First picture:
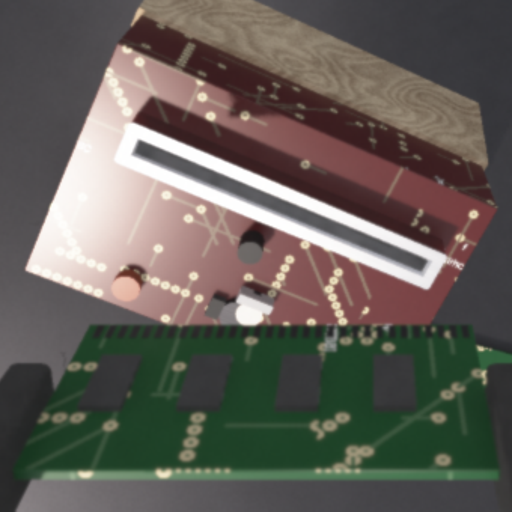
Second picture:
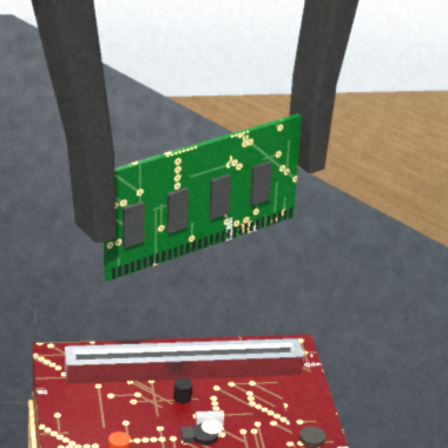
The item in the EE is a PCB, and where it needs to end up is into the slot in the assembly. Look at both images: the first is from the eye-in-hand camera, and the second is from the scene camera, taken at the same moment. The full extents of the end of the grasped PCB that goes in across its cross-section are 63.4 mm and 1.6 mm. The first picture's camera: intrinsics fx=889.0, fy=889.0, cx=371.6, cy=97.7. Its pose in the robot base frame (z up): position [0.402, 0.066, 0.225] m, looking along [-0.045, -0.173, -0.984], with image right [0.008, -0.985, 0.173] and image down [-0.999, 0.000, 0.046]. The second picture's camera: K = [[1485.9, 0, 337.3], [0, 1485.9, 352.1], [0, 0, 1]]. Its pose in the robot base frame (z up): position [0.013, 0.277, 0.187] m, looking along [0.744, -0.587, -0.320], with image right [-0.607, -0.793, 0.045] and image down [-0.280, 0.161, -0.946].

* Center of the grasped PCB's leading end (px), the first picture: [281, 328]
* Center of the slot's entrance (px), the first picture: [285, 209]
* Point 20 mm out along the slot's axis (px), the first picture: [279, 258]
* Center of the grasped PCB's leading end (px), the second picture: [202, 247]
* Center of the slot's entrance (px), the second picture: [185, 351]
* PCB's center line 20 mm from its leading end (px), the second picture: [204, 186]
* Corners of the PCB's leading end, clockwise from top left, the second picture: [107, 278], [287, 216], [290, 218], [110, 281]
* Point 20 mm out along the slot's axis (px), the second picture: [189, 296]
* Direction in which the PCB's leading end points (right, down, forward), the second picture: [-0.08, 0.79, 0.61]
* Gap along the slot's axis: 38.3 mm
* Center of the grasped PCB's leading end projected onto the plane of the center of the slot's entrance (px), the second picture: [194, 354]
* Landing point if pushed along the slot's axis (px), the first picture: [292, 221]
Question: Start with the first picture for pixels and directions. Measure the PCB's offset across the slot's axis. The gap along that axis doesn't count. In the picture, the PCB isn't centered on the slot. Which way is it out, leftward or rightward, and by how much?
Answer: Rightward, 1.8 mm
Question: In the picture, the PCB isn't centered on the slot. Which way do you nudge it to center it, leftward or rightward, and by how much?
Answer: Leftward, 1.8 mm
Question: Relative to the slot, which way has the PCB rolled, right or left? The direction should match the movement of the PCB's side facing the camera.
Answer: Left
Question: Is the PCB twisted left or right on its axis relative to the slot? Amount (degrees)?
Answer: Left, 26 degrees
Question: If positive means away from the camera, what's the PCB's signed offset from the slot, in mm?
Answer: +2.4 mm
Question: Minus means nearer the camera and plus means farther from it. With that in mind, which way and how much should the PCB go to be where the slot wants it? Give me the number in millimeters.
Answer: -2.4 mm
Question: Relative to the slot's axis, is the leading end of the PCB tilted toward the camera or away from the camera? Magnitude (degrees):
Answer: Away, 1 degree
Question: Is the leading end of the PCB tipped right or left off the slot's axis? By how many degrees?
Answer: Right, 2 degrees
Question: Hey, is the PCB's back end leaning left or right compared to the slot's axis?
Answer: Left
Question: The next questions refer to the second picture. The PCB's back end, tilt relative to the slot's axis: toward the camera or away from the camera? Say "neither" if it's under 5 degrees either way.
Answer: neither
